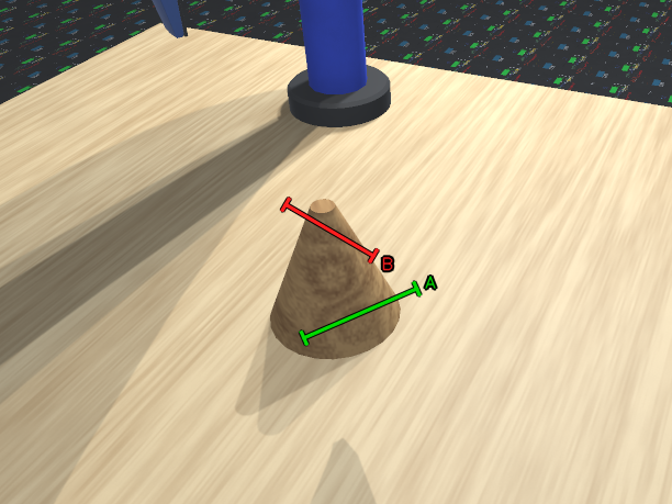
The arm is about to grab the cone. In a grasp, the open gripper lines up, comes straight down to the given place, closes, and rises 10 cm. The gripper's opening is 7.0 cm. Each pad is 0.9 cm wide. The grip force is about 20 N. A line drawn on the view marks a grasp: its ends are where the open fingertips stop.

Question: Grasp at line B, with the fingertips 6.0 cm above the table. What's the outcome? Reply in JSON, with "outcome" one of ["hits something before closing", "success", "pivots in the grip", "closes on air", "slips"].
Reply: {"outcome": "success"}
